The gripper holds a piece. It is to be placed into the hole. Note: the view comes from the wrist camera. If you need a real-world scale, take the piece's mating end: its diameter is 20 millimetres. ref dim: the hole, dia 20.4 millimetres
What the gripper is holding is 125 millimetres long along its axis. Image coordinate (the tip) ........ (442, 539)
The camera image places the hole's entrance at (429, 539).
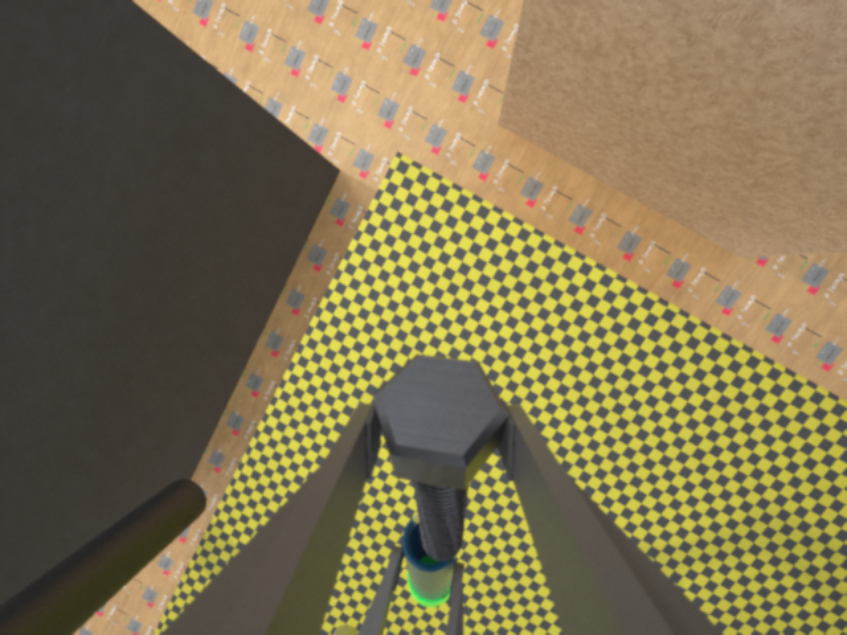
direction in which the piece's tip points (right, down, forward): [0.04, 0.69, 0.72]
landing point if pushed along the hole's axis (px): (442, 540)
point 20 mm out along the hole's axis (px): (429, 527)
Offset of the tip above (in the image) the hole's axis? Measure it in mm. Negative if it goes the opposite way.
-0.4
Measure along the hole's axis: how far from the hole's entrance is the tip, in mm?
Hard to tell when looking along the axis: probably 0 to 7 mm. A look from the side would settle it.
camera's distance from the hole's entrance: 21.9 cm
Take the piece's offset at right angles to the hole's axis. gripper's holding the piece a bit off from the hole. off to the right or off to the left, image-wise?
to the right
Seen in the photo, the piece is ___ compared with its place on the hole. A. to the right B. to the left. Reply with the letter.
A
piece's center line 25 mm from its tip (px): (442, 523)
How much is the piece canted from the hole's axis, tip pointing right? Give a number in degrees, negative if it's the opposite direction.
1
